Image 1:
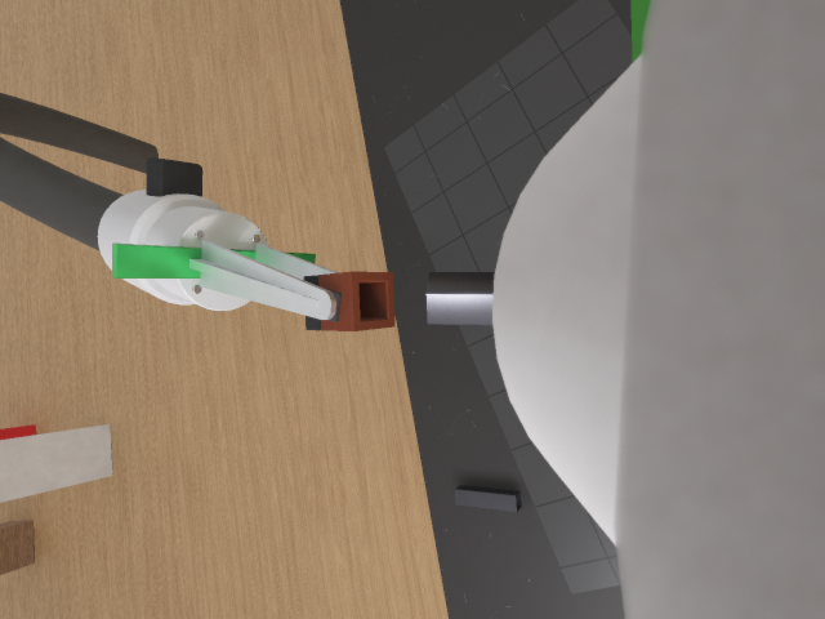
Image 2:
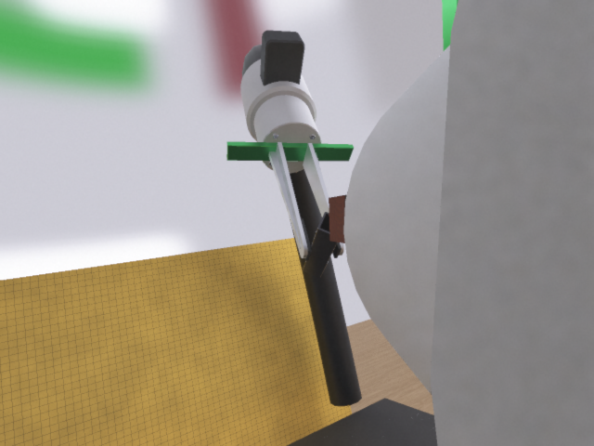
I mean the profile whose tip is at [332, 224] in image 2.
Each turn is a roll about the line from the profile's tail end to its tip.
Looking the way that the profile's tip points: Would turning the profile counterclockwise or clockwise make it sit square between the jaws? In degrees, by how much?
Clockwise, 33°
